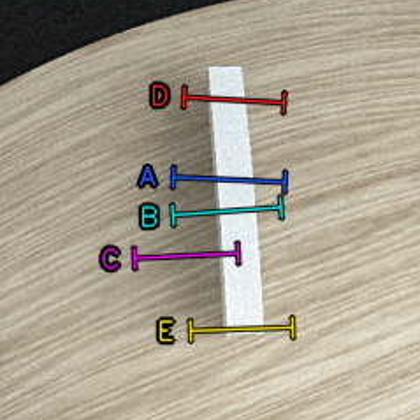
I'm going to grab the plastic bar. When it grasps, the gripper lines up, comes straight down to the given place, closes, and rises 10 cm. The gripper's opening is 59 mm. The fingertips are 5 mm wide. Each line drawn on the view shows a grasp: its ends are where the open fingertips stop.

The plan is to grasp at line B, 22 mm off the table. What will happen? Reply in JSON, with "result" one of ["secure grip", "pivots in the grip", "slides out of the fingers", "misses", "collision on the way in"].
{"result": "secure grip"}
